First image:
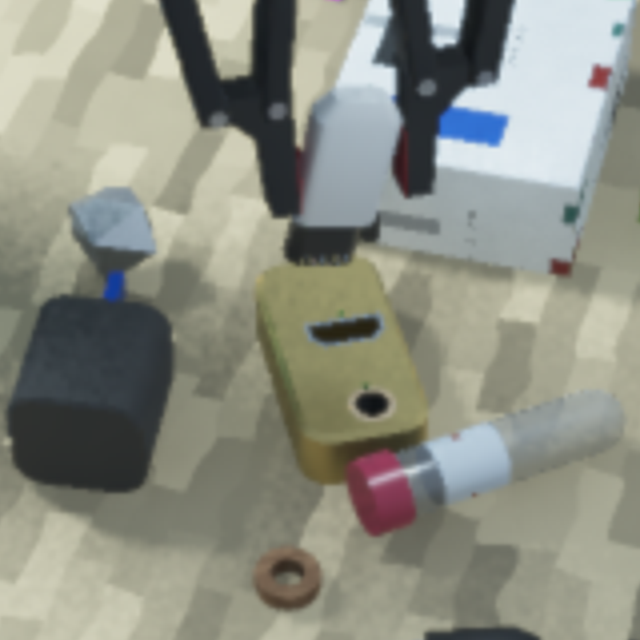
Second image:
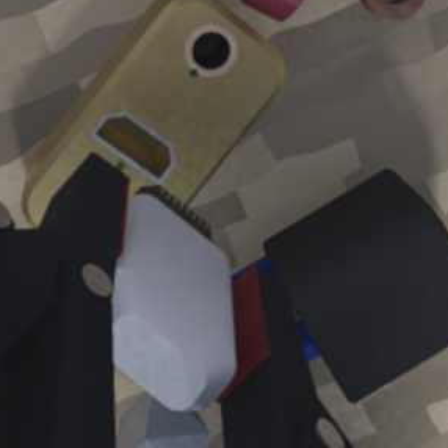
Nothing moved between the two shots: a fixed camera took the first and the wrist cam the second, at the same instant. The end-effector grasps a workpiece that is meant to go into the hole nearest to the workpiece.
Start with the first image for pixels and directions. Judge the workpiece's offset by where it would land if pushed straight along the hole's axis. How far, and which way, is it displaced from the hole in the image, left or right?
7.7 mm left
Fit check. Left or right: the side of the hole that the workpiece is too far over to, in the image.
Left
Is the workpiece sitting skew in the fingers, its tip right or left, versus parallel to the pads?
left
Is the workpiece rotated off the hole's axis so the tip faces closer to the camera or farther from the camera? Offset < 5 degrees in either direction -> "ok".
ok
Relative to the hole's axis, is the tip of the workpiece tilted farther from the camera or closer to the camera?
closer
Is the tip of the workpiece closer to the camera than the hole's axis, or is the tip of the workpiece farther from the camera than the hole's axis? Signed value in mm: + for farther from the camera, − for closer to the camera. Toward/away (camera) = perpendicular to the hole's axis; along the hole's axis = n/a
-1.0
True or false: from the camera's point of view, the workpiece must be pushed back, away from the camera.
True
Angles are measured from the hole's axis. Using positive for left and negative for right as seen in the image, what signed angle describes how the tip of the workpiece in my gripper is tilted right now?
11°
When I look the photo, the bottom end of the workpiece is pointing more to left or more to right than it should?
left
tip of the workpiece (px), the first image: [318, 258]
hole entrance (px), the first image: [346, 330]
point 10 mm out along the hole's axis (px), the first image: [346, 304]
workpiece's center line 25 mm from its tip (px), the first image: [338, 185]
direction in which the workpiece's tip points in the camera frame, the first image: [-0.17, 0.71, 0.68]
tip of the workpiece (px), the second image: [174, 217]
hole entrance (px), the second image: [137, 144]
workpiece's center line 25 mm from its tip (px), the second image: [167, 268]
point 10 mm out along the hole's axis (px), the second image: [140, 160]
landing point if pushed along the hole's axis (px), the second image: [160, 165]
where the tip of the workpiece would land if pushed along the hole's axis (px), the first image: [318, 333]
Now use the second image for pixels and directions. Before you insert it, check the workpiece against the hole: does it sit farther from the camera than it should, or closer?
Farther
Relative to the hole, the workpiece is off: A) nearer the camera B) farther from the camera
B
